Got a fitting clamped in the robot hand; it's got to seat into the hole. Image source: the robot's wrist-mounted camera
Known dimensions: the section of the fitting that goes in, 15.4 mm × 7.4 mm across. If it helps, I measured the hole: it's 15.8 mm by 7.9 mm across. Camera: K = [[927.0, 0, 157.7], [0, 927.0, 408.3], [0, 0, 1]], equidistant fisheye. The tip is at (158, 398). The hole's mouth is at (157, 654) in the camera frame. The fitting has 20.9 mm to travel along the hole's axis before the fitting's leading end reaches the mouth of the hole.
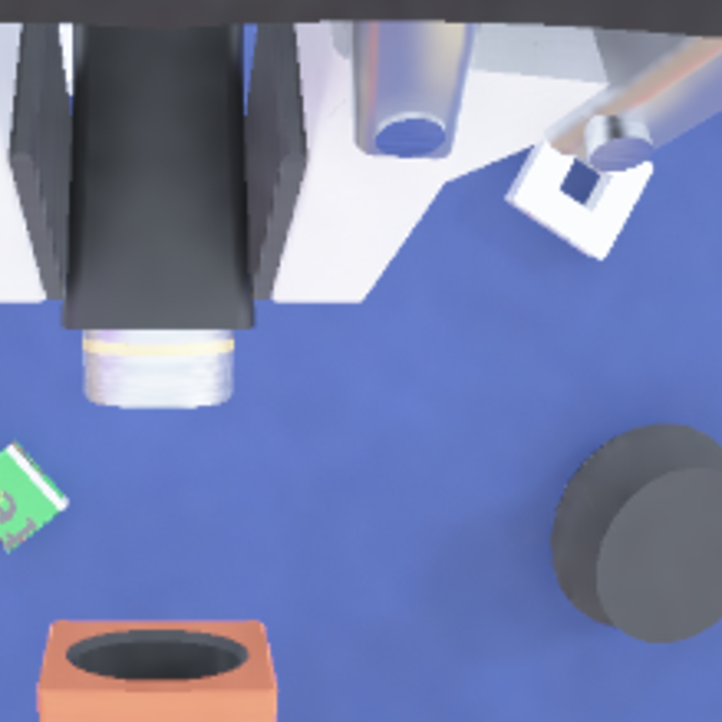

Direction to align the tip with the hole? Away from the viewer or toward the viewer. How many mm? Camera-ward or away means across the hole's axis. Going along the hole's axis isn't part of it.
16 mm toward
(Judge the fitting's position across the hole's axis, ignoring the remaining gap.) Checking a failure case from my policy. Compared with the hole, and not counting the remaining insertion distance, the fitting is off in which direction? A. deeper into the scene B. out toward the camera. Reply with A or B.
A
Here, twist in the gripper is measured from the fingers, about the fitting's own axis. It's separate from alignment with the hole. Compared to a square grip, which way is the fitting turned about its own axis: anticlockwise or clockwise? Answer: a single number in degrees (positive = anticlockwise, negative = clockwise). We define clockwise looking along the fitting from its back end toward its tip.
0
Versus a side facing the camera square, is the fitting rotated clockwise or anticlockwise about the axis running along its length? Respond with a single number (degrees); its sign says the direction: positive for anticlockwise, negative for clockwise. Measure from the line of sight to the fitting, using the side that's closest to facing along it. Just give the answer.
0
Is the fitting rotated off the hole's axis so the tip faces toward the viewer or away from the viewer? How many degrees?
0 degrees
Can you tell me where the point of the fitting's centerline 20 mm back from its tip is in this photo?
(158, 203)
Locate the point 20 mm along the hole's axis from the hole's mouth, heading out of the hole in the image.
(157, 456)
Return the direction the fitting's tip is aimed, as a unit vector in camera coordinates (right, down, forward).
[0.00, 0.96, 0.28]
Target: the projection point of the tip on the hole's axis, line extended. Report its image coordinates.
(157, 447)
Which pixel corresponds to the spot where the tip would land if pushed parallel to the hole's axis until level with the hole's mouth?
(158, 580)
